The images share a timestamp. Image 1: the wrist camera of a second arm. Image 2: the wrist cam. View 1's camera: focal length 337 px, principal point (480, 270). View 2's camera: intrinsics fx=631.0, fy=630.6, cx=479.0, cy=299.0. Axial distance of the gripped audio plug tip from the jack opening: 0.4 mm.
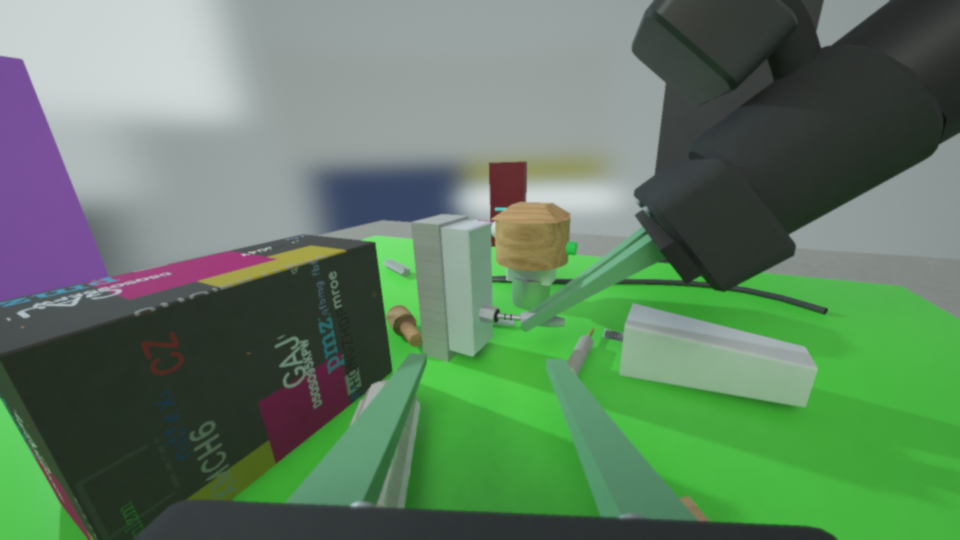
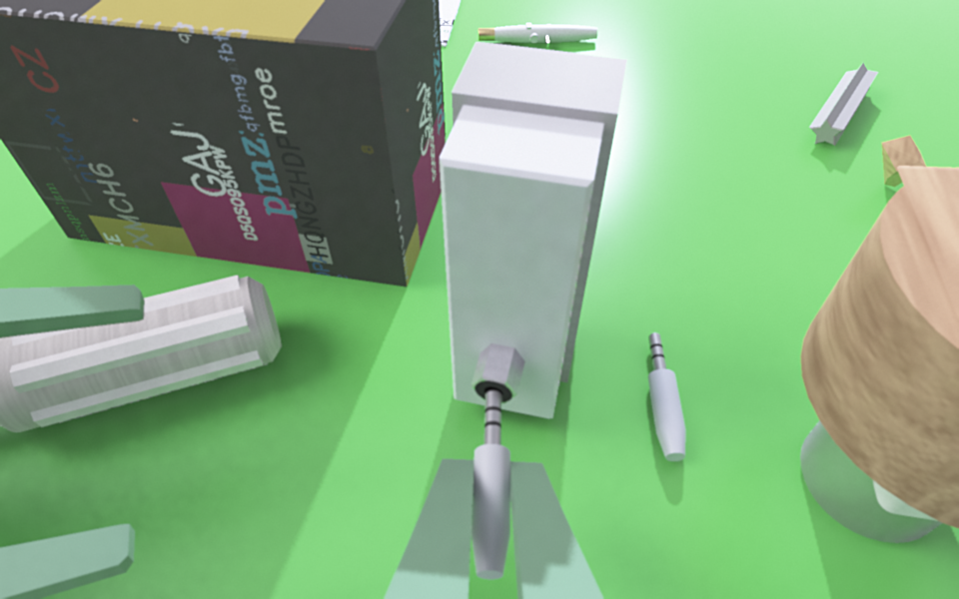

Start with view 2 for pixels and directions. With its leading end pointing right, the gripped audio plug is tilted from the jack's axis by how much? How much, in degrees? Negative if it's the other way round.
-11.2
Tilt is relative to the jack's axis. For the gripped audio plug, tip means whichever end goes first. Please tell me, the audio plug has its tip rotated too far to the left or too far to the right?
Too far to the left.
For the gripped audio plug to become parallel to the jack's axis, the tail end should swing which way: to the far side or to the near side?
Far side
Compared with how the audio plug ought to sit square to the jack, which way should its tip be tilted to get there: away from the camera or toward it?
Toward it
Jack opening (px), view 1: (496, 315)
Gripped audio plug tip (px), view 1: (497, 315)
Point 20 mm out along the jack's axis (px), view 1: (529, 322)
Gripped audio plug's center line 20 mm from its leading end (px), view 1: (532, 319)
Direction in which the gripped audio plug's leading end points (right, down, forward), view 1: [-0.95, -0.05, 0.32]
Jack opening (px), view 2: (493, 391)
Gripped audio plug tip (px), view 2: (493, 393)
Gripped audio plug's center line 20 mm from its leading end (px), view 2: (491, 481)
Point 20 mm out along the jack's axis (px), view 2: (471, 477)
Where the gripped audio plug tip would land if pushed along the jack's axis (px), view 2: (494, 392)
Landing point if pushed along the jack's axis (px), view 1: (497, 315)
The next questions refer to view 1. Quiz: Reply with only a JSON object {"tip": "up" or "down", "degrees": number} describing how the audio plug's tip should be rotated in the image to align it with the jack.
{"tip": "up", "degrees": 6.4}
